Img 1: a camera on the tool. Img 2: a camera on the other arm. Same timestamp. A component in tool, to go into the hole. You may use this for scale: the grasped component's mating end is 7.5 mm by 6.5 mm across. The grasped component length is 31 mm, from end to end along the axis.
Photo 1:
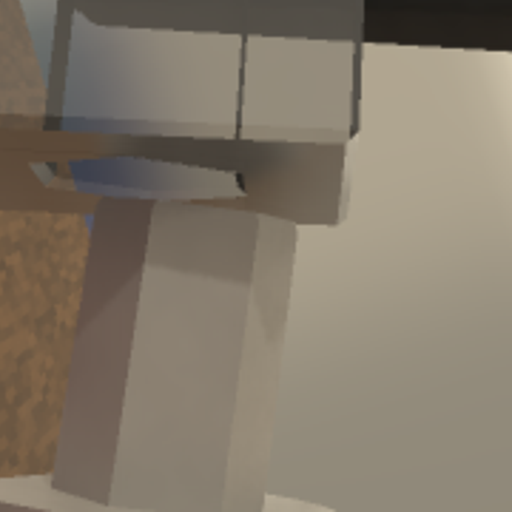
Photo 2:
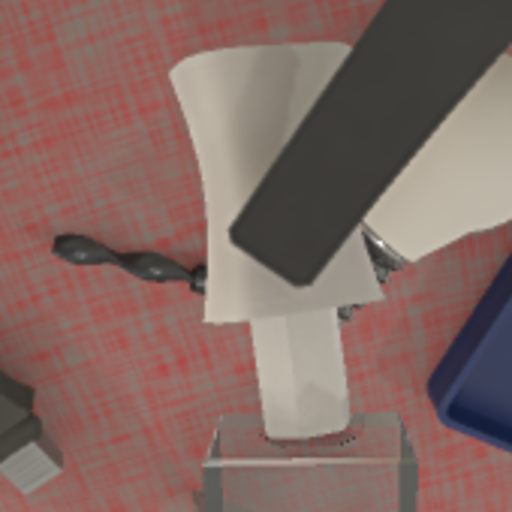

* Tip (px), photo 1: (198,209)
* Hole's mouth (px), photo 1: (140,180)
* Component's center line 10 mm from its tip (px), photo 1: (157,498)
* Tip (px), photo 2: (309,429)
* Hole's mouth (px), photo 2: (310,433)
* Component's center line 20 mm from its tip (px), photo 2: (276,188)
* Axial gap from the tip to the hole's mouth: 1 mm
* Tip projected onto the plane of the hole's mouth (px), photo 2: (309,440)
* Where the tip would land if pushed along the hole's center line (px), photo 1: (200,183)
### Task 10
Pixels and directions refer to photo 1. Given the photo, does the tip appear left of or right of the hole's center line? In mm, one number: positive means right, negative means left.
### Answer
2
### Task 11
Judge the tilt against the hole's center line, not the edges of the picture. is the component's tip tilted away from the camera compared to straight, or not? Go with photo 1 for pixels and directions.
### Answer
no
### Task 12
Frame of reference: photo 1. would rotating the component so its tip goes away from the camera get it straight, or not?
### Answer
yes
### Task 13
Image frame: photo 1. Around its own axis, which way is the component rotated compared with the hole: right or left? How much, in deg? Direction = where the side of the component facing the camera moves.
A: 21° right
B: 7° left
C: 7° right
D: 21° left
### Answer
D
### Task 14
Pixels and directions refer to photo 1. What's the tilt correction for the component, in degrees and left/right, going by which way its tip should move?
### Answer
4° left
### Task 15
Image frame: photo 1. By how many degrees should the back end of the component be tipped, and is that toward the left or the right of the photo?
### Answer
4°, toward the right.
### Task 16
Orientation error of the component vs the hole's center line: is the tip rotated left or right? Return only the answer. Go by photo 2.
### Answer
Right
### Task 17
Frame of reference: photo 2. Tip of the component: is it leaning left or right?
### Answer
Right.
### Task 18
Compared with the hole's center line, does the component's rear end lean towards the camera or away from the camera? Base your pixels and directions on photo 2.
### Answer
Away
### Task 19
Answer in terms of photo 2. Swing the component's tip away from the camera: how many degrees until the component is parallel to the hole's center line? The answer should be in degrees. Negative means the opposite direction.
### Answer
4
